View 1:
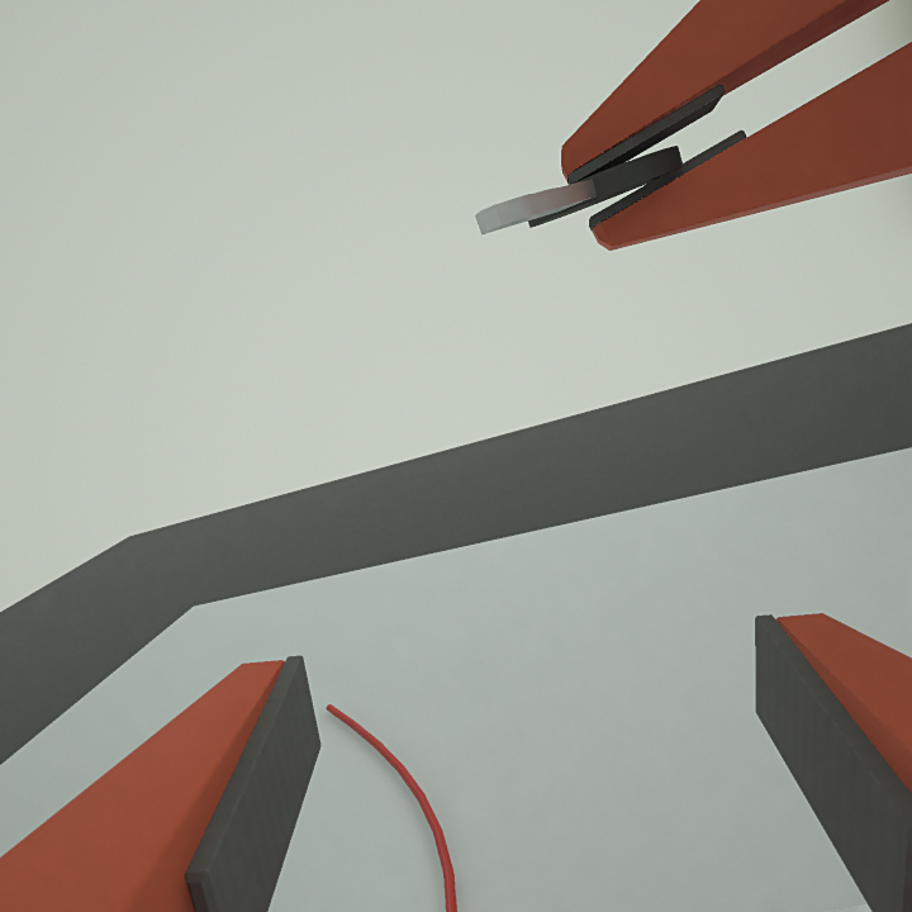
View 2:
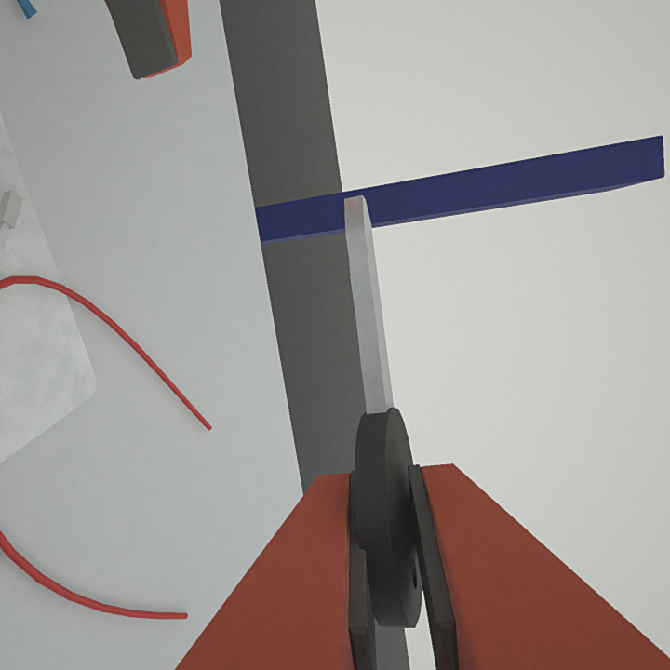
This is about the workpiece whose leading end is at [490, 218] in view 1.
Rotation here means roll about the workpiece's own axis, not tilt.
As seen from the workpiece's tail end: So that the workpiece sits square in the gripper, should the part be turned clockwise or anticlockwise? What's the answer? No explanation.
Clockwise

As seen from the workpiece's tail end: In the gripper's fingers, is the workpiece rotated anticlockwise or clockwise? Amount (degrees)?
Anticlockwise, 10.2°

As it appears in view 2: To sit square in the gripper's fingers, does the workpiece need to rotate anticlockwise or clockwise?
Clockwise

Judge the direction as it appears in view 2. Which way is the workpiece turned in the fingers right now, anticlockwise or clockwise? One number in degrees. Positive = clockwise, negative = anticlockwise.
-10.2

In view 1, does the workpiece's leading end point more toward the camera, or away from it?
Toward
